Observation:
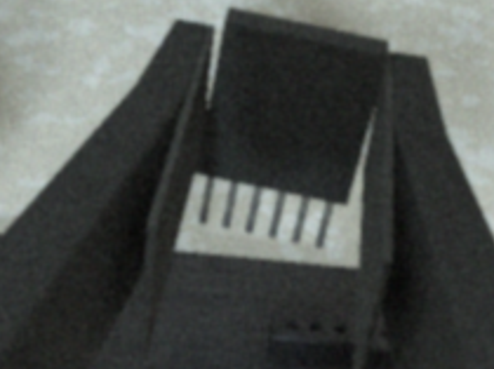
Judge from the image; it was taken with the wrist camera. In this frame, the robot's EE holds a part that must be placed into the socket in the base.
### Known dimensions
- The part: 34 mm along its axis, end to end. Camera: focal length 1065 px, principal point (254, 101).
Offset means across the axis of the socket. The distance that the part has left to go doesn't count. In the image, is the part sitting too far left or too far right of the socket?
Left
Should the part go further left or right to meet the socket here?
right
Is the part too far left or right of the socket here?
left
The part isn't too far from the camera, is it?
Yes, it is.
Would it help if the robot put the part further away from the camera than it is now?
No
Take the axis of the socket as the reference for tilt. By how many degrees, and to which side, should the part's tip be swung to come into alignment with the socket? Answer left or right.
4 degrees, right
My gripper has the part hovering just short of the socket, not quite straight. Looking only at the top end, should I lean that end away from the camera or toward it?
Toward the camera.
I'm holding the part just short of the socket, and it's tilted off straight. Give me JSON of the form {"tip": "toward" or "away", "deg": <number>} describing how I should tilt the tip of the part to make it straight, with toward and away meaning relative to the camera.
{"tip": "away", "deg": 4}
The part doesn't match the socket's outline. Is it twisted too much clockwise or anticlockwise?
clockwise
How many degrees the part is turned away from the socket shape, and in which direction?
5° clockwise
